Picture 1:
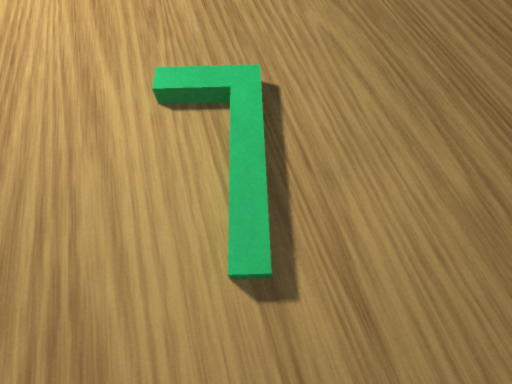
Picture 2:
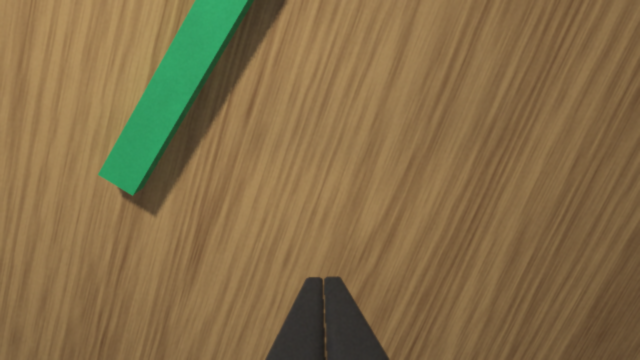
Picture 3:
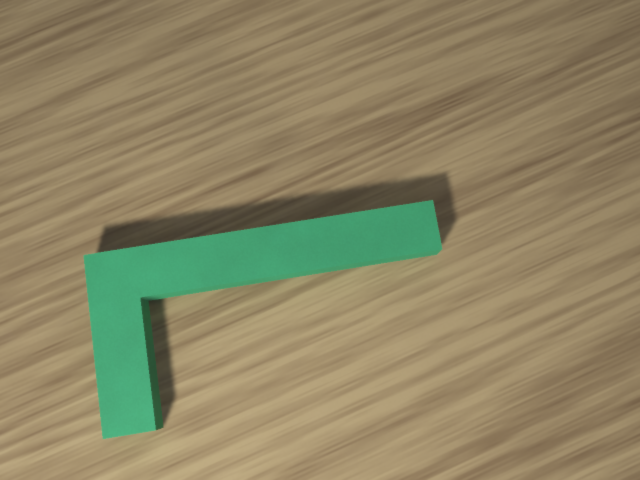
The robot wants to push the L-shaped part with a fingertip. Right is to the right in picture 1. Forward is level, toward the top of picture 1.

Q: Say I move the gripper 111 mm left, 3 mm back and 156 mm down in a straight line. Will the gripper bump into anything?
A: Yes
